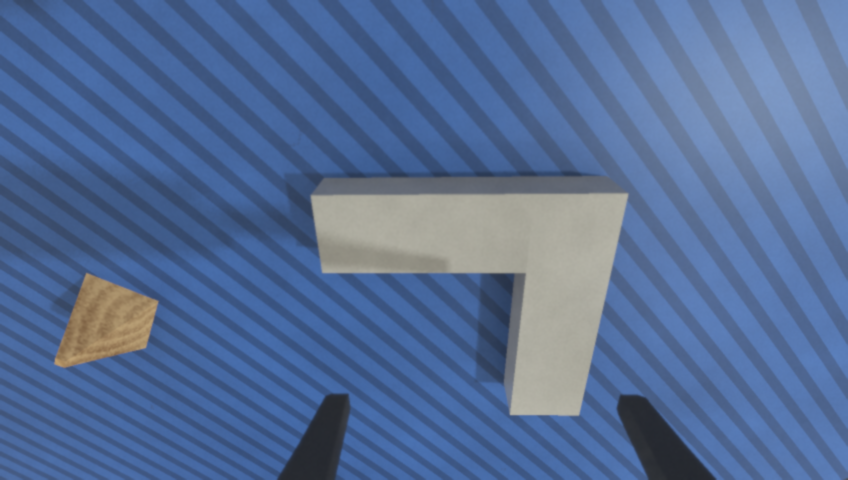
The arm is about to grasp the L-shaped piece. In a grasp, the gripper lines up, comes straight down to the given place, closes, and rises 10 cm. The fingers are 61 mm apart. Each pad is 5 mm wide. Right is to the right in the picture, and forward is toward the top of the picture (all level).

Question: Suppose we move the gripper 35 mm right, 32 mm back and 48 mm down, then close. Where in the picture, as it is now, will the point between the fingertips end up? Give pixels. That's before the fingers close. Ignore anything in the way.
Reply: (560, 358)

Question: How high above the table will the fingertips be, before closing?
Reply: 21 mm

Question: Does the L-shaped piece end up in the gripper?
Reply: No
